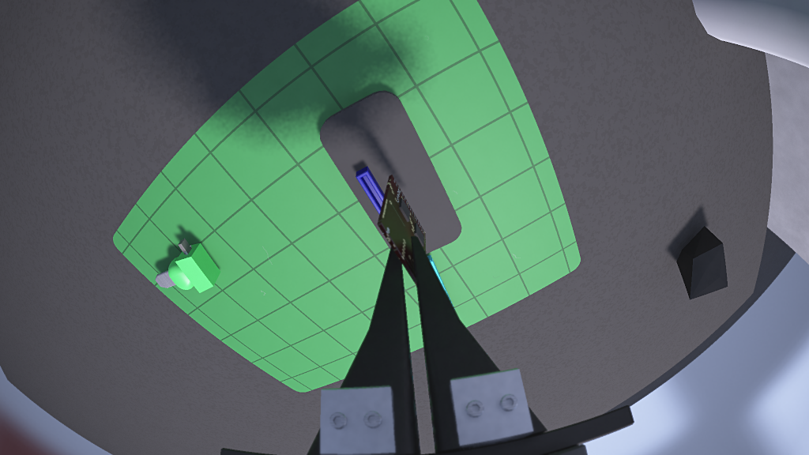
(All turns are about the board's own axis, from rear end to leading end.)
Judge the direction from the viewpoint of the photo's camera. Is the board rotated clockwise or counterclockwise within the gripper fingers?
counterclockwise
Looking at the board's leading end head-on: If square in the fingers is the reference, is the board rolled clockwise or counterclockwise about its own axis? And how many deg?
clockwise, 23°
